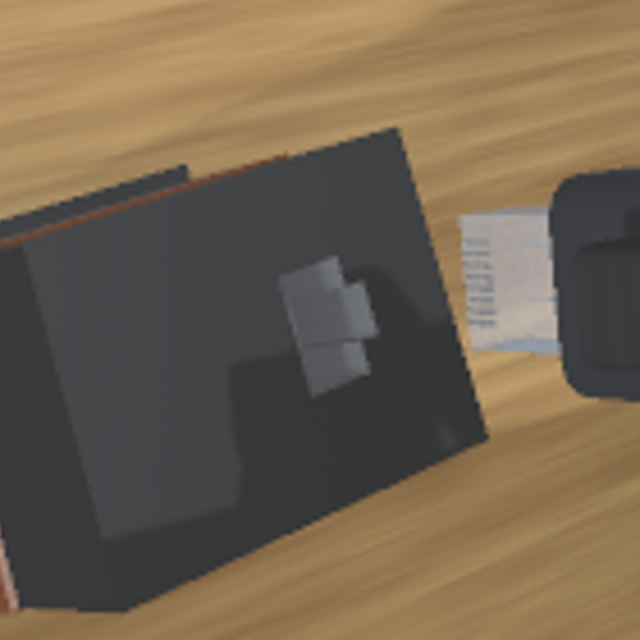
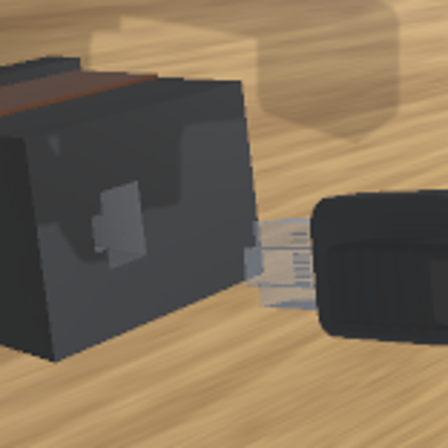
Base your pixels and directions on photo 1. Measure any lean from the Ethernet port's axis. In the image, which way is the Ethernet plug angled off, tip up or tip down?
Tip up
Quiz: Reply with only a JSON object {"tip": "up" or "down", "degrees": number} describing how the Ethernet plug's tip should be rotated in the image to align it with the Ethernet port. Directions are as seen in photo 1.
{"tip": "down", "degrees": 7}
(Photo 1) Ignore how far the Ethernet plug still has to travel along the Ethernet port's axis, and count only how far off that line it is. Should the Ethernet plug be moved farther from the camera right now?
Yes
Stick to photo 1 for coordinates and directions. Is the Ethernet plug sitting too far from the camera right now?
No
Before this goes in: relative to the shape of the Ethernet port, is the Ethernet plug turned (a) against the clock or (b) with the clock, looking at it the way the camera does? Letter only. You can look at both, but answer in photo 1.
b
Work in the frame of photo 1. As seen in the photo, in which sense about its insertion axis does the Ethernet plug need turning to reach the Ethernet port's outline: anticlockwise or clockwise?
anticlockwise
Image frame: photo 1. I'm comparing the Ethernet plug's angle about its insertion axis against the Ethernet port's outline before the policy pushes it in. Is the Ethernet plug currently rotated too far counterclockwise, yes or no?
No.
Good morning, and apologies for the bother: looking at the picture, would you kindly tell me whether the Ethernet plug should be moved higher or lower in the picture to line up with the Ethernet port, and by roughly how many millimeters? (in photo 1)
Lower, by 1.9 mm
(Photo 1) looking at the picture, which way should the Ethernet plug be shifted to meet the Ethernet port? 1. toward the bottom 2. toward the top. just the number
1
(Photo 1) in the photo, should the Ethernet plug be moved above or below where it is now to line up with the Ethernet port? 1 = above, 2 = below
2
